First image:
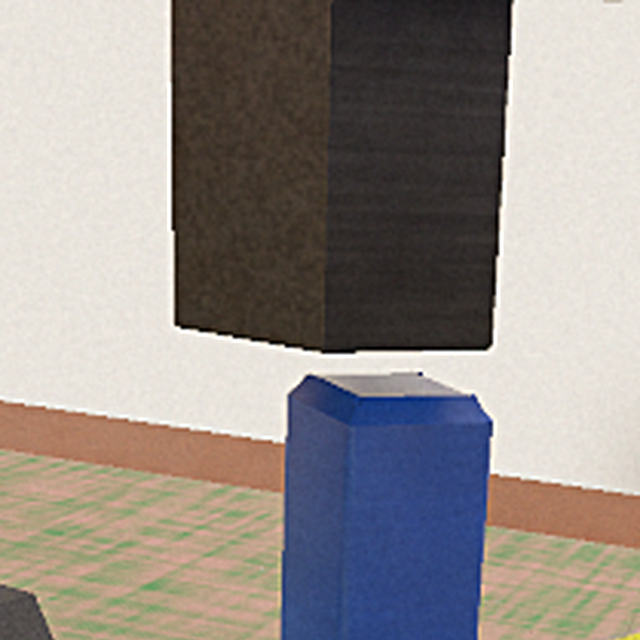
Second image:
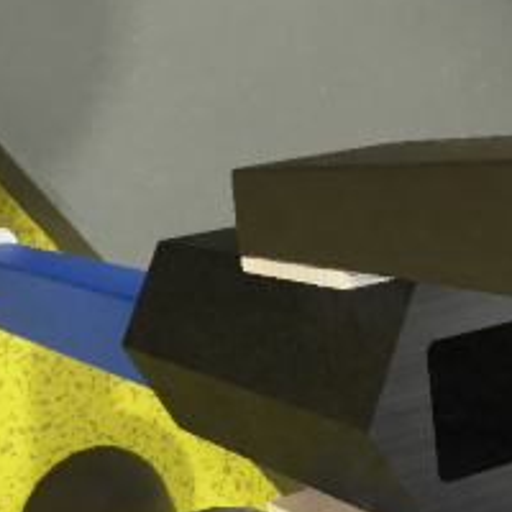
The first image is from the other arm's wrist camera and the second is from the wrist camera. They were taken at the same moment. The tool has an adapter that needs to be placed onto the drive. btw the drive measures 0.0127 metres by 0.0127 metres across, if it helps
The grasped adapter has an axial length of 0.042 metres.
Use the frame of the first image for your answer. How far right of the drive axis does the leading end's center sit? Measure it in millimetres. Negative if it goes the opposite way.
-4.0

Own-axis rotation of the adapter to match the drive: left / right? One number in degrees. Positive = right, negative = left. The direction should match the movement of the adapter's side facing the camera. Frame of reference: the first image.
0

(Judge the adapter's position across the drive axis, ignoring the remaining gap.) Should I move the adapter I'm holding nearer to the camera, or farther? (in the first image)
I should move it nearer.

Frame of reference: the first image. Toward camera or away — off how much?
2.6 mm away from the camera.

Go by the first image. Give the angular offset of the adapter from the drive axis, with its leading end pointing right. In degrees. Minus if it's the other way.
+1
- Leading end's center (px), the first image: (341, 325)
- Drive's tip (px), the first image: (390, 384)
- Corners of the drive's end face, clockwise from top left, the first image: (301, 372), (419, 370), (480, 396), (357, 399)
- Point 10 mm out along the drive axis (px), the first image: (396, 252)
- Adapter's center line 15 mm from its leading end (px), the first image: (347, 122)
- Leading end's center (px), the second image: (213, 324)
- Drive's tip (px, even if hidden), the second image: (214, 346)
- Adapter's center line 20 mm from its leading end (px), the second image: (320, 353)
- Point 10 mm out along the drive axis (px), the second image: (263, 360)
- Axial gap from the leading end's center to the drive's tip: 3.9 mm
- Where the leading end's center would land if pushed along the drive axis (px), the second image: (195, 319)
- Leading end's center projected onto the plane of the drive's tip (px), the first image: (339, 375)
